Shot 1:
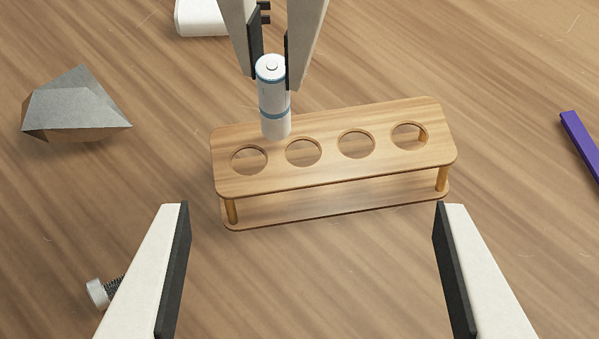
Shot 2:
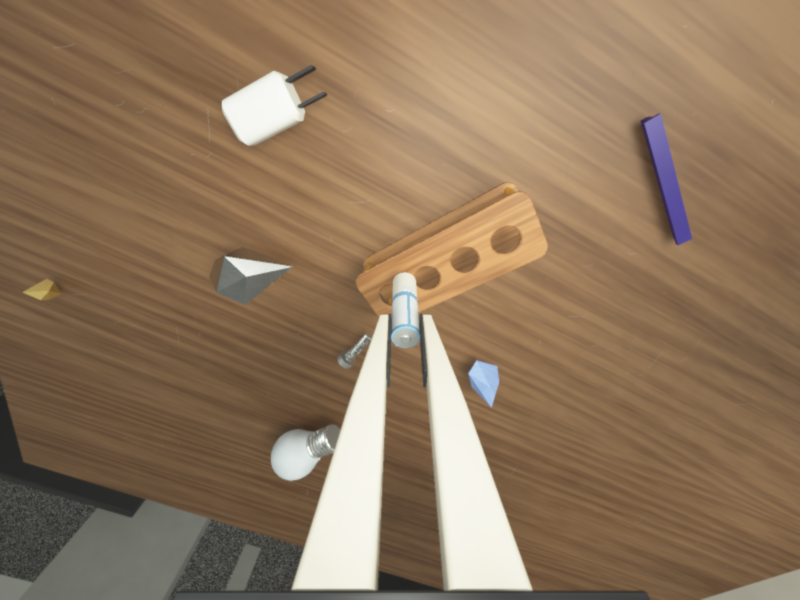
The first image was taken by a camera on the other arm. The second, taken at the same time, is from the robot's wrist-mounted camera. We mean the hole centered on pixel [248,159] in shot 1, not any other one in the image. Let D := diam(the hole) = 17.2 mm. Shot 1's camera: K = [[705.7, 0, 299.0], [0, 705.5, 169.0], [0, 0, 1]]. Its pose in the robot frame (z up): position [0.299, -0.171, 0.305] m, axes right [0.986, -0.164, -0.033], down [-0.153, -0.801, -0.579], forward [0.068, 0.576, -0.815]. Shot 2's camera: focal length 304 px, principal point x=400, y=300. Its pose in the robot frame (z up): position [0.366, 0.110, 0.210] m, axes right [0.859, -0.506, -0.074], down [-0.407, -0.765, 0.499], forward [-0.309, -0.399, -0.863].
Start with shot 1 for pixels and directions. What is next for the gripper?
Swing the grasped object's back end 8 deg away from the viewer, pivoting on its tip. Shift the grasped object 0.0151 m to the left and 0.0095 m toward the viewer. Then slide it straight in.
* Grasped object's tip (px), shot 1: x=276, y=128
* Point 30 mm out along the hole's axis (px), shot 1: x=242, y=120
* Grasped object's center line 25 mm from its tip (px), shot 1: x=274, y=99
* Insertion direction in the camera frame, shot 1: [0.03, 0.58, 0.81]
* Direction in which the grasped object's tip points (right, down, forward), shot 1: [0.00, 0.47, 0.88]
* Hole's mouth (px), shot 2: x=392, y=296
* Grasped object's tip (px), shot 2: x=404, y=282
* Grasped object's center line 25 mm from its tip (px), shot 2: x=404, y=306
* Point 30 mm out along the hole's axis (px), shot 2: x=387, y=320
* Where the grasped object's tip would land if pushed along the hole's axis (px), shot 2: x=405, y=275
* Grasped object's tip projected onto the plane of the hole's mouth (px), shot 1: x=277, y=140
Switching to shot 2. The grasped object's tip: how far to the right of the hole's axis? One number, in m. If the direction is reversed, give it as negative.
+0.0063
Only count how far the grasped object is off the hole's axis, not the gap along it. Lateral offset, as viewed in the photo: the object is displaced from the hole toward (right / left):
Right
